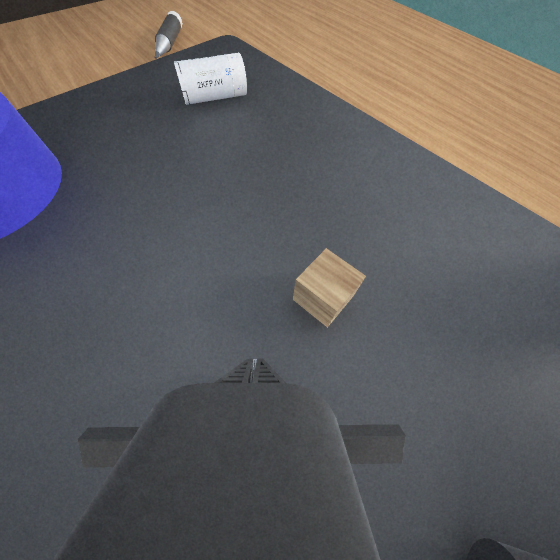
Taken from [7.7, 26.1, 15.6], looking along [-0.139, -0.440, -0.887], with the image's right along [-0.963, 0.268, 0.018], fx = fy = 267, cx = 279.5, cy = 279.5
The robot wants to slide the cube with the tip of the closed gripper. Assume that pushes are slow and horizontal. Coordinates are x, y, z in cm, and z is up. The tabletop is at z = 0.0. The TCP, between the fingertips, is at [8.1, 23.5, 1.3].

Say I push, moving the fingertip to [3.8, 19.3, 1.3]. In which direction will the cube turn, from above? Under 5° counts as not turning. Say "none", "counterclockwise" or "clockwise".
clockwise

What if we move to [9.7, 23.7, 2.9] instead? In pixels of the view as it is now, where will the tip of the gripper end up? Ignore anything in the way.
[218, 375]

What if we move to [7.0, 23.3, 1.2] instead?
[275, 357]
